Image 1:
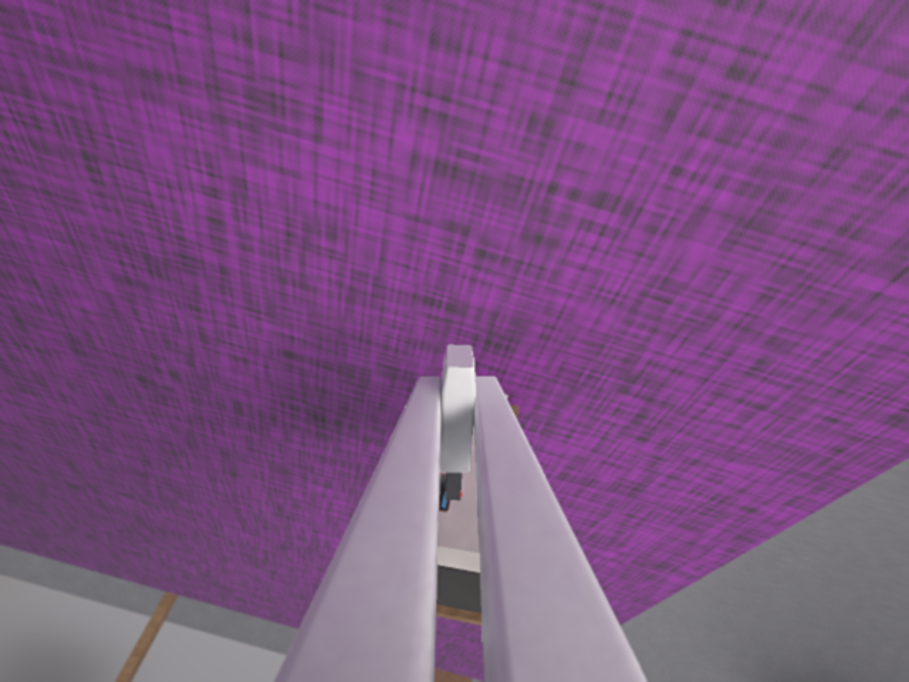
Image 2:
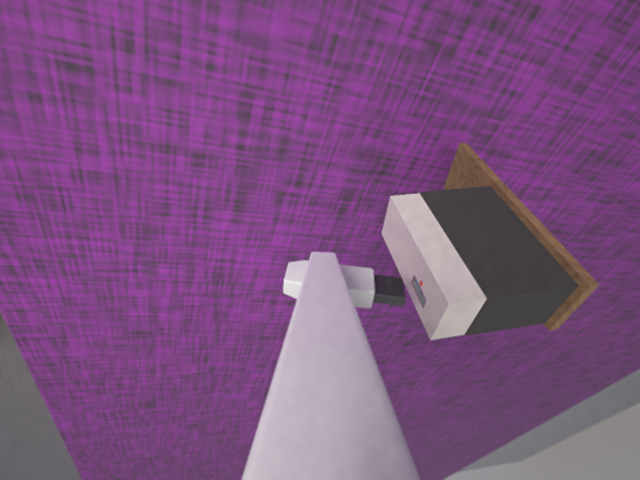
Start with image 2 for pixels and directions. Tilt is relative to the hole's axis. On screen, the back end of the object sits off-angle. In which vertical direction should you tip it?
Down
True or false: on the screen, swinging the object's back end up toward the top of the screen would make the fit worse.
True
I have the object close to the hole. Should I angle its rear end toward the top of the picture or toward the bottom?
Bottom
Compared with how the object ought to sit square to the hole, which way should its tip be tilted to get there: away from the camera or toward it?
Away from the camera
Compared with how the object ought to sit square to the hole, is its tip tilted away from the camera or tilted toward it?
Toward it
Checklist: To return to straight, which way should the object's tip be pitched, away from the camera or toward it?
The tip should be pitched 9° away from the camera.
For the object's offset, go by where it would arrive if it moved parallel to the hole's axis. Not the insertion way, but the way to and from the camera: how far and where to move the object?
4.1 mm farther from the camera
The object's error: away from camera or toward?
Toward the camera.
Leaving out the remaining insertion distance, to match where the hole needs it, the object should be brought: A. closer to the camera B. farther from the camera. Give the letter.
B
